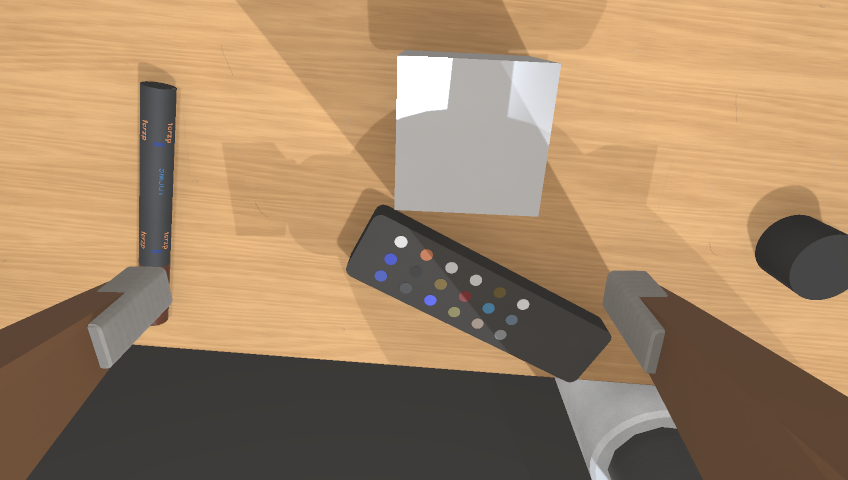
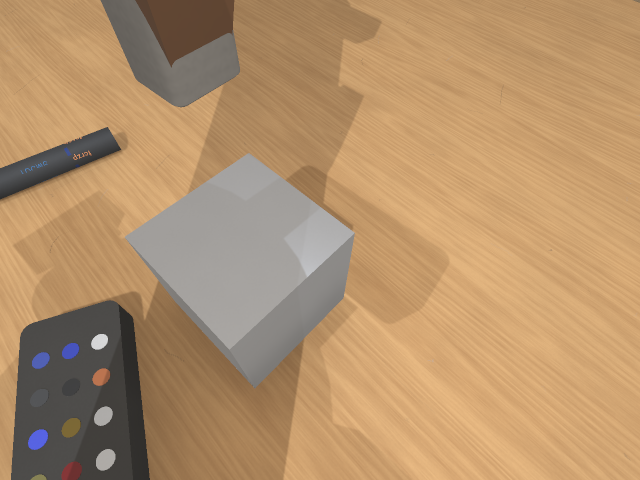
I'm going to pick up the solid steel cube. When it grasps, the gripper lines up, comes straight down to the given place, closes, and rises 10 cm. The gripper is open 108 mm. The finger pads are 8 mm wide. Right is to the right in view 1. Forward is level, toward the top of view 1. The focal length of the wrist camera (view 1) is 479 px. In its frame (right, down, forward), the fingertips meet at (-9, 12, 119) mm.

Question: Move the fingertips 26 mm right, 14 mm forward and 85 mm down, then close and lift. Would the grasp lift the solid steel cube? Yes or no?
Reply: No

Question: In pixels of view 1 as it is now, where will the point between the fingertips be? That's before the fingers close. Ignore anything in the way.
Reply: (466, 153)

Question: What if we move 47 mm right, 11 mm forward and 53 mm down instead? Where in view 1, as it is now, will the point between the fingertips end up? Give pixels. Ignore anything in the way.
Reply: (536, 184)
